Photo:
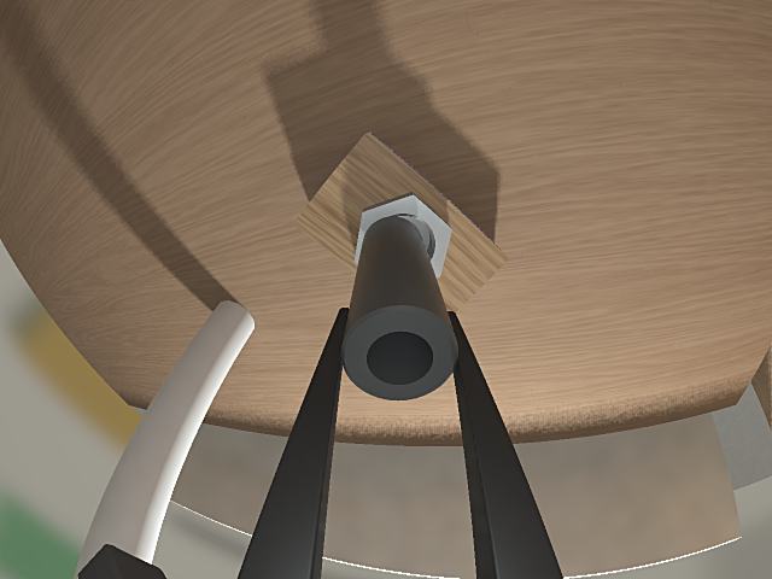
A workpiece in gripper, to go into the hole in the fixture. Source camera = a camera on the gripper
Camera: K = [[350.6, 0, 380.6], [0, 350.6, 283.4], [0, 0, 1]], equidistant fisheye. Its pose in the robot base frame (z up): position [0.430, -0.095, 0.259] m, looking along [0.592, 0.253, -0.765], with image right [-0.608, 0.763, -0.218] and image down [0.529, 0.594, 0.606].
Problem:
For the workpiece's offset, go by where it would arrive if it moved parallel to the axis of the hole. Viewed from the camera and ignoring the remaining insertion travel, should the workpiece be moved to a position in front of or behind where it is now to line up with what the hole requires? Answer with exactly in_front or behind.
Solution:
behind
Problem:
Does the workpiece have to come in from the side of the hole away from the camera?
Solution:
No
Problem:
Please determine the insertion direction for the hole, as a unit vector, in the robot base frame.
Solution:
[0.32, 0.00, -0.95]
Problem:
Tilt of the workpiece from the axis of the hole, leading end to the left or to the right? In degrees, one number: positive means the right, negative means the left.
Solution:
0
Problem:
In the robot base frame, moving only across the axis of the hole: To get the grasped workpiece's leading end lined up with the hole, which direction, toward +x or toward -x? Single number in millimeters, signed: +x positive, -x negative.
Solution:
-2.9
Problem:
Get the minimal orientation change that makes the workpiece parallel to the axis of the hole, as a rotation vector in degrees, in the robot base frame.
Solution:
[0, 0, 0]
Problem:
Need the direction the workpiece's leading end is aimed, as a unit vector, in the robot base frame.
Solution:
[0.32, 0.00, -0.95]
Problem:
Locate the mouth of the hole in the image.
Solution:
[402, 245]
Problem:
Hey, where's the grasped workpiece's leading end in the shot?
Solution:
[392, 245]
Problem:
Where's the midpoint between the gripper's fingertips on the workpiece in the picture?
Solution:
[397, 314]
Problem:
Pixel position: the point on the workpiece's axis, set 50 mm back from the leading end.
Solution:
[394, 275]
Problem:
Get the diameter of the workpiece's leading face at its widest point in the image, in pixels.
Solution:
61 px
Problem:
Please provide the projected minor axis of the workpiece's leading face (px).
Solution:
57 px
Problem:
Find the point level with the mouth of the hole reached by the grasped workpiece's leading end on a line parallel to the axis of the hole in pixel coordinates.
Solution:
[392, 242]
